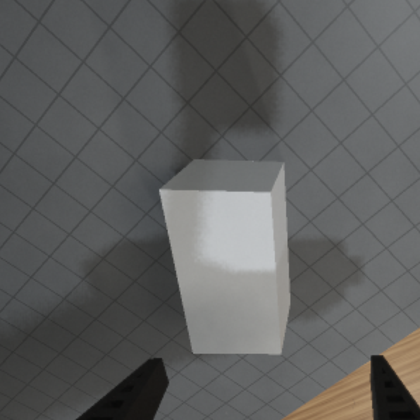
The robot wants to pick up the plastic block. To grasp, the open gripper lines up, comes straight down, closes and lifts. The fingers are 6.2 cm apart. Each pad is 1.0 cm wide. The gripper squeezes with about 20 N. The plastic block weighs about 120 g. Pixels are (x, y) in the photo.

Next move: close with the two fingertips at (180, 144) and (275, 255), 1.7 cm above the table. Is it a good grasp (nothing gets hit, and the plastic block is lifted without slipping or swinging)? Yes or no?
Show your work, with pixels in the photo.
Way in: a finger hits the plastic block at (262, 292).
Answer: No
